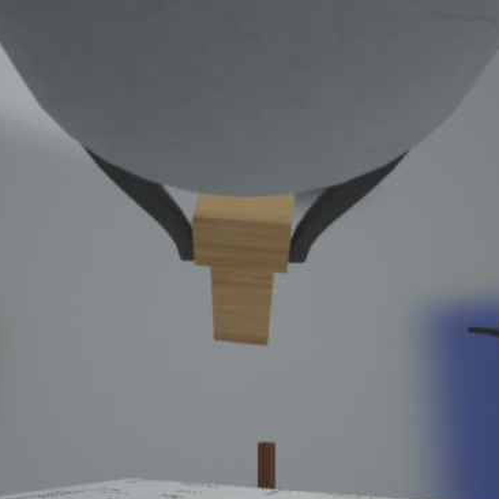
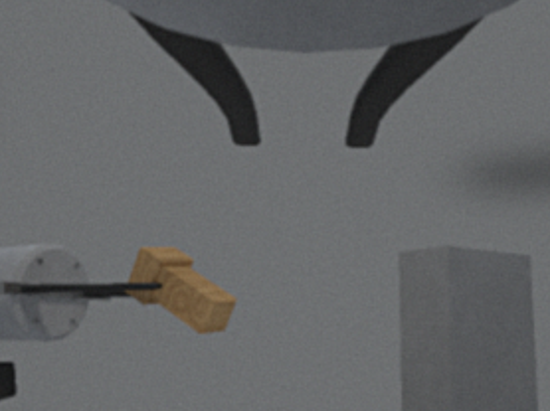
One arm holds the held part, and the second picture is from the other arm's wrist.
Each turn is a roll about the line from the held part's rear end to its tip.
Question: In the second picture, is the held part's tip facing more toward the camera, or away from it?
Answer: Toward
